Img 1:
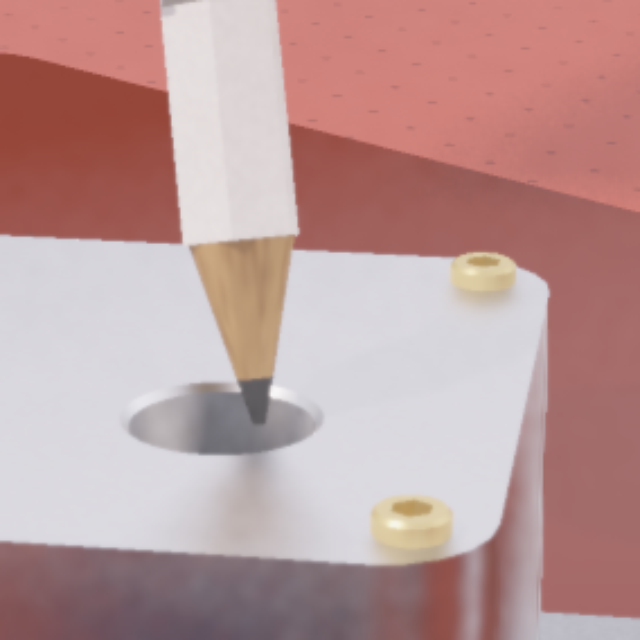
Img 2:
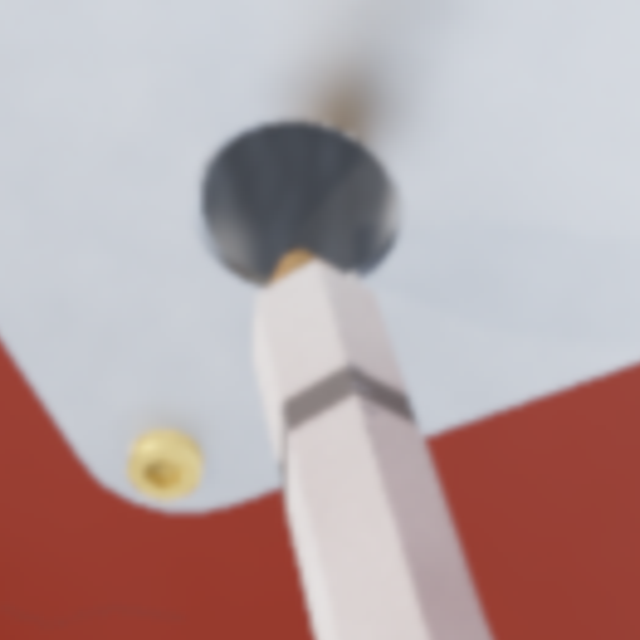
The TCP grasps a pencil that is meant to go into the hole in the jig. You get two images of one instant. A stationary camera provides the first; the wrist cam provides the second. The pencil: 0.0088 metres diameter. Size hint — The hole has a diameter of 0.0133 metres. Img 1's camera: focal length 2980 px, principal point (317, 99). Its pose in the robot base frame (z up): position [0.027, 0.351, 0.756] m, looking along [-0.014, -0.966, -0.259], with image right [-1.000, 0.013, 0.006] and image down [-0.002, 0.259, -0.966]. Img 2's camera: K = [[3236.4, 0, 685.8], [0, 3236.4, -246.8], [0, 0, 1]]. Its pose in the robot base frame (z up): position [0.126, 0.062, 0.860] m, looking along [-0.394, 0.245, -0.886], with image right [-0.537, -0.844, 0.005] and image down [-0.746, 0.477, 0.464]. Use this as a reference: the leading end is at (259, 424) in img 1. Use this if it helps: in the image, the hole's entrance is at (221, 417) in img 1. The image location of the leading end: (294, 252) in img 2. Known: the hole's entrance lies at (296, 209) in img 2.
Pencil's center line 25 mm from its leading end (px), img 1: (225, 70)
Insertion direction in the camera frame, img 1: [-0.01, 0.97, 0.26]
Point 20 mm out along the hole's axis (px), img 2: (264, 398)
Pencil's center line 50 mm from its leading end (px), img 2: (388, 589)
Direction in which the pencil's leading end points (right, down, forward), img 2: [-0.22, -0.21, 0.95]
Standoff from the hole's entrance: 0.3 mm
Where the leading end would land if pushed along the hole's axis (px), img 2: (294, 249)
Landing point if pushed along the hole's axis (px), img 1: (259, 428)
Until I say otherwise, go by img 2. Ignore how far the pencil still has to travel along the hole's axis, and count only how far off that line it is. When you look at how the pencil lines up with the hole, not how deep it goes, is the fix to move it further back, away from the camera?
No
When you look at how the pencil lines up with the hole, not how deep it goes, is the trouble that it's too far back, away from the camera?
Yes
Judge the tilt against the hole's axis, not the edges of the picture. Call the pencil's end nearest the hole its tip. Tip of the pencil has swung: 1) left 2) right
1
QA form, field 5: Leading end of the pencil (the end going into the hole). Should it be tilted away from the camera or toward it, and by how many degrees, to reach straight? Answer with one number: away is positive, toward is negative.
-17°
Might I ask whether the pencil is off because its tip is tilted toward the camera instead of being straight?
No
